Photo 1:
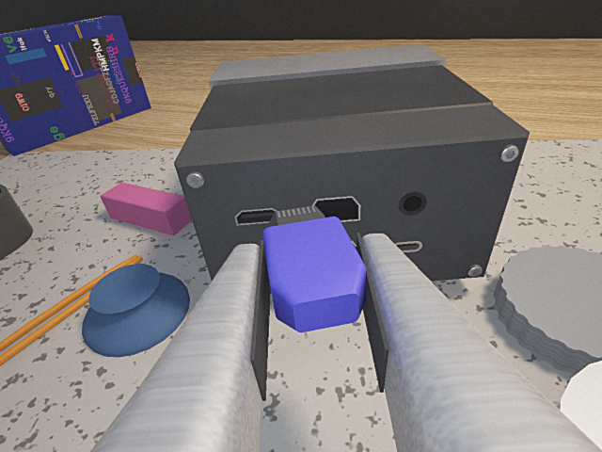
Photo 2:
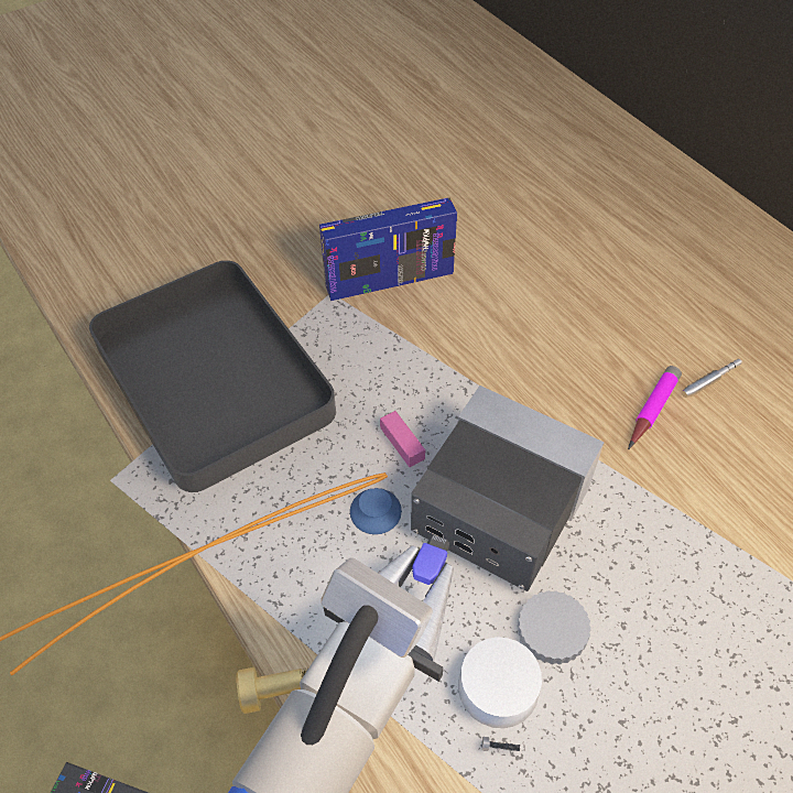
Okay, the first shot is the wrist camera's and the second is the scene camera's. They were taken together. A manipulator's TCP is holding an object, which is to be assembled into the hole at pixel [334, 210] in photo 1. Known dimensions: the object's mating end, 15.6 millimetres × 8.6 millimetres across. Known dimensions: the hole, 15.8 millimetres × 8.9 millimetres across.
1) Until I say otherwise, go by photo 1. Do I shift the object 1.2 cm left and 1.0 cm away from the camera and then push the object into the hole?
Not yet. That move goes the wrong way. Tilt the object's tail end 9 deg left and 7 deg away from the camera, pivoting on its leading end. Move the object 1.2 cm right and 1.0 cm away from the camera. Then slide it straight in.
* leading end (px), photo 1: [296, 221]
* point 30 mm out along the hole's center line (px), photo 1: [346, 274]
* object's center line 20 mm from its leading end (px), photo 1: [310, 262]
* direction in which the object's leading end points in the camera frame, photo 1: [-0.17, -0.49, 0.86]
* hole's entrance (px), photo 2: [464, 535]
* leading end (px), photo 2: [439, 540]
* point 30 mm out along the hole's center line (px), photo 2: [445, 566]
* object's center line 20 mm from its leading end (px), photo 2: [430, 561]
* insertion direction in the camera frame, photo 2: [0.51, -0.69, 0.51]
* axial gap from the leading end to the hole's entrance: 1.7 cm
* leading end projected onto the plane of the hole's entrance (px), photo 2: [451, 522]
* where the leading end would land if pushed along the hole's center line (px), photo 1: [295, 189]

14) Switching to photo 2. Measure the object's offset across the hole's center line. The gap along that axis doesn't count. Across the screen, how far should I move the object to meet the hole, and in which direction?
14 mm to the right

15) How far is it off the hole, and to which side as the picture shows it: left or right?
14 mm to the left
